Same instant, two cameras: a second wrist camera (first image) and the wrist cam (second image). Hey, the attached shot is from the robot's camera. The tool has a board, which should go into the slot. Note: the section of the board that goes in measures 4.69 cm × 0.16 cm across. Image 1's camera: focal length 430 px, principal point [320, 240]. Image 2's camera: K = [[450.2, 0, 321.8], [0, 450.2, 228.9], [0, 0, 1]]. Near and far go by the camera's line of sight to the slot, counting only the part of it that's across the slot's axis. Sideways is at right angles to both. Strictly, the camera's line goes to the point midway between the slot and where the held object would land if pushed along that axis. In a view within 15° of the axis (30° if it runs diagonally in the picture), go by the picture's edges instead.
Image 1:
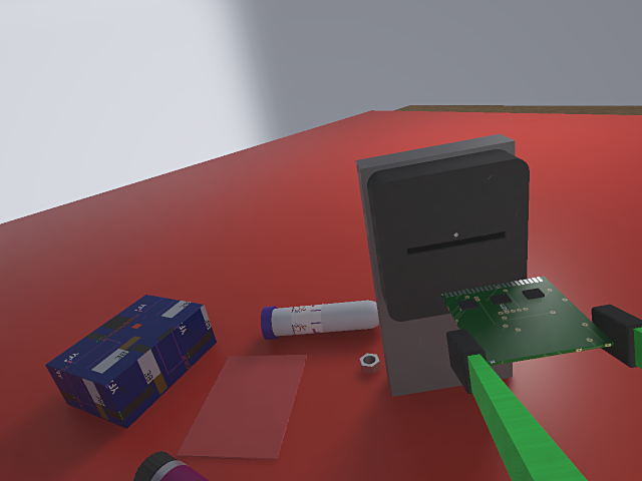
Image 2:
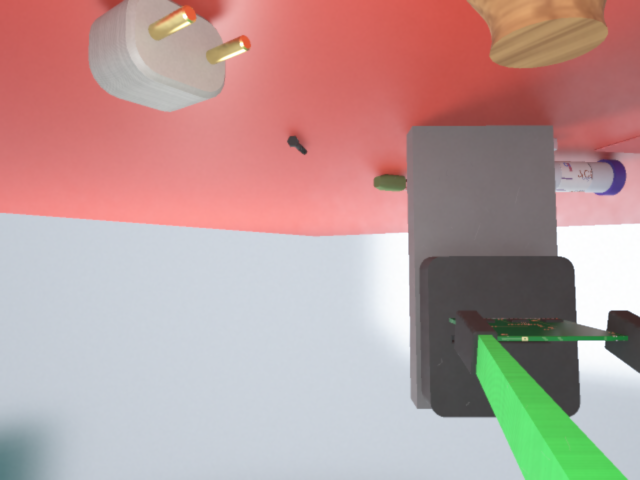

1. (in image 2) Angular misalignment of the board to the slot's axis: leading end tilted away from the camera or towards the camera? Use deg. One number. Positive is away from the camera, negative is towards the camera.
0

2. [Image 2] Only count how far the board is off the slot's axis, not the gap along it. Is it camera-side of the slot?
Yes.

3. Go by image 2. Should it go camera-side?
No.
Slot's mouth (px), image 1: [456, 243]
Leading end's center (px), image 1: [492, 286]
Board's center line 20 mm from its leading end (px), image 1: [511, 310]
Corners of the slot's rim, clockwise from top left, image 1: [407, 249], [505, 232], [505, 237], [408, 254]
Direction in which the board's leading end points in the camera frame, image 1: [-0.04, -0.41, 0.91]
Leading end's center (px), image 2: [502, 319]
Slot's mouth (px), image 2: [501, 339]
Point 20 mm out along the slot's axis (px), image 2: [518, 346]
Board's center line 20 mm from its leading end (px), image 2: [521, 326]
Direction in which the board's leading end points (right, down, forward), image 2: [0.01, 0.07, 1.00]
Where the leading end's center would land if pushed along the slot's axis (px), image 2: [483, 313]
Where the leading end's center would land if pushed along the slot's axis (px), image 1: [473, 262]

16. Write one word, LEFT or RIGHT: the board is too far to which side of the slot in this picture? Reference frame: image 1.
RIGHT

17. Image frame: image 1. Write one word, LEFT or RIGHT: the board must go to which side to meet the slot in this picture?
LEFT
